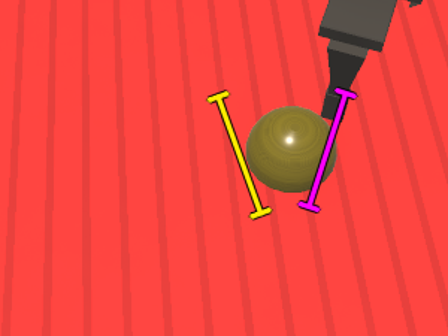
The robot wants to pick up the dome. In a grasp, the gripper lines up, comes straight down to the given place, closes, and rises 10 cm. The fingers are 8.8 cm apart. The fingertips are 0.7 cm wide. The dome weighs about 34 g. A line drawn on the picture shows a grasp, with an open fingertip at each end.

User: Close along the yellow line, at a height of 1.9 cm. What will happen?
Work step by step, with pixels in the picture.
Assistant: Open fingertips: (218, 96) and (260, 213)
Way in: clear.
Between the pads: nothing. They close 1.0 cm to the side of it.
Answer: The fingers miss it, and close on air.
